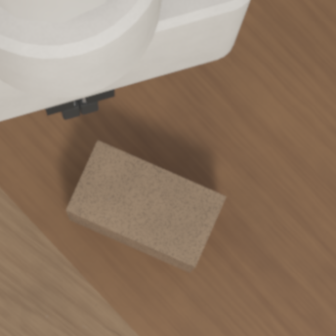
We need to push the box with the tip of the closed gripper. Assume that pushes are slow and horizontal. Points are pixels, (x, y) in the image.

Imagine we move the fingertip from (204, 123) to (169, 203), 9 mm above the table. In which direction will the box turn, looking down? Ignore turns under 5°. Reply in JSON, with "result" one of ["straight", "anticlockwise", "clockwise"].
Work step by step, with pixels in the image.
In the image, it goes mostly down.
The center of mass is at (145, 208).
The push's line passes right of the center of mass.
Pushing down, right of the center of mass, turns it clockwise.
Answer: {"result": "clockwise"}
